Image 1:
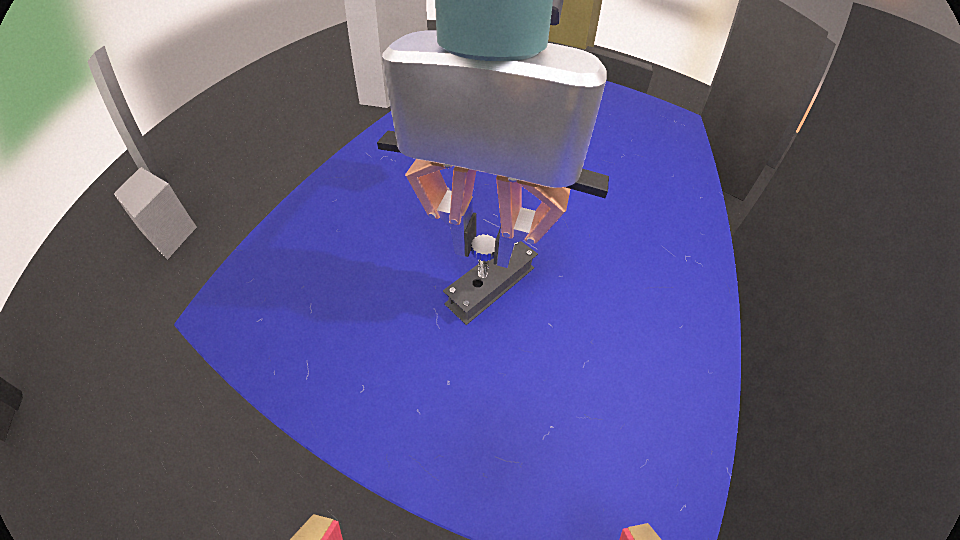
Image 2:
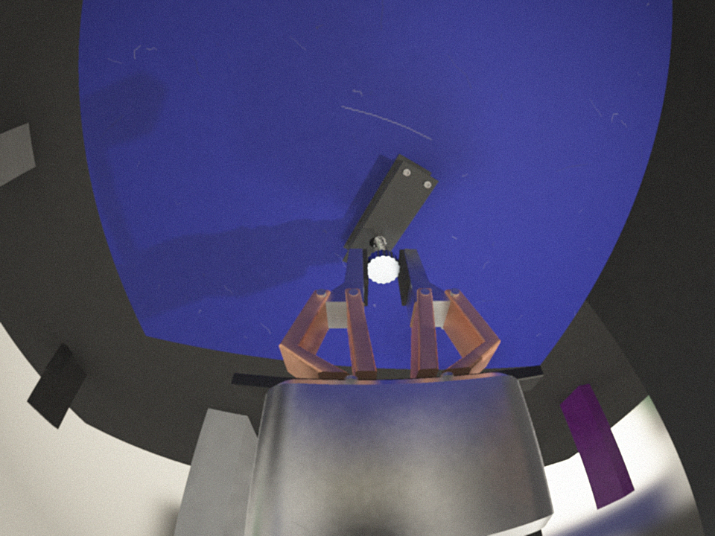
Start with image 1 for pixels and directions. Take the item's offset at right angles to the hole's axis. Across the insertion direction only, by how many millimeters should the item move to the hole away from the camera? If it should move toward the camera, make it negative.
-4.2 mm
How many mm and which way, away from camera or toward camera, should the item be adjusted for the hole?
4.2 mm toward the camera.
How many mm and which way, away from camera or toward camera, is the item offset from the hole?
4.2 mm away from the camera.
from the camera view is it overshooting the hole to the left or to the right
to the right
